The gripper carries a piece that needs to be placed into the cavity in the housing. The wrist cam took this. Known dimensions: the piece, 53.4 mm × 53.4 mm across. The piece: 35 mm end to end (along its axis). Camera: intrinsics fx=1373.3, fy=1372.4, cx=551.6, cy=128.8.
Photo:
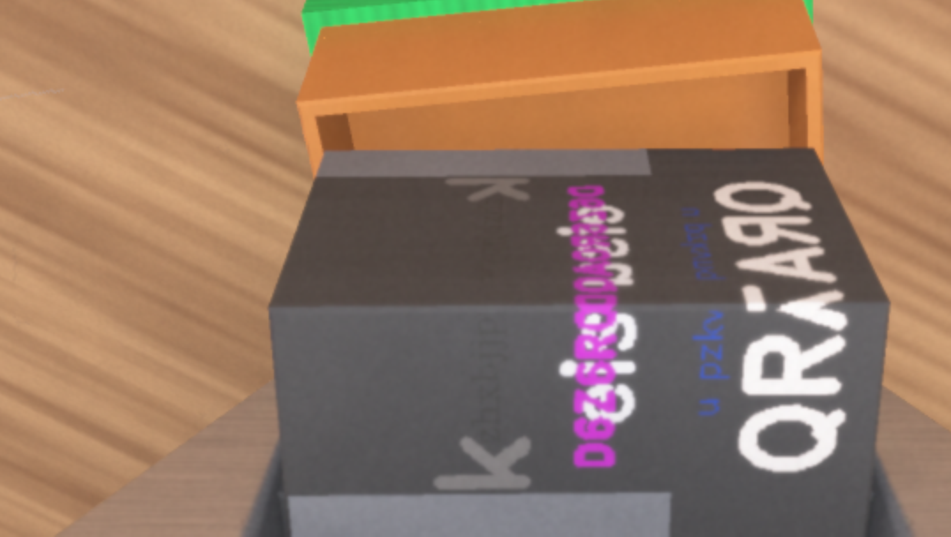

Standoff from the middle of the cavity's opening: 10.1 mm
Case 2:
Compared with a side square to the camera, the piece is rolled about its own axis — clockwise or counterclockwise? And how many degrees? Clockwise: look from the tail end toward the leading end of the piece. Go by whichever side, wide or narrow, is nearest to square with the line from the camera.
Clockwise, 3°
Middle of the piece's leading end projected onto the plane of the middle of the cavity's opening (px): (568, 306)
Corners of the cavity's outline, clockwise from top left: (314, 116), (806, 67), (814, 442), (396, 477)
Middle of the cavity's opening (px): (582, 291)
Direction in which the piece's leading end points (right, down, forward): [-0.01, -0.37, 0.93]
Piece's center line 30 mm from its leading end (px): (576, 523)
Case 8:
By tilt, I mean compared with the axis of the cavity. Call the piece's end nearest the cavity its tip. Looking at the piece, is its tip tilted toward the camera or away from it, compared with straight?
away
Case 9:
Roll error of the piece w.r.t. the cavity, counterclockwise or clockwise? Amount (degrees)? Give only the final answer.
Clockwise, 6°
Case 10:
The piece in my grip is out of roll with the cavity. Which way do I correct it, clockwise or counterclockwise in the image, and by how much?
Counterclockwise, by 6°.
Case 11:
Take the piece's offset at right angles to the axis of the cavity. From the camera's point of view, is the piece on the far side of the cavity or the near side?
The far side
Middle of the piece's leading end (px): (568, 358)
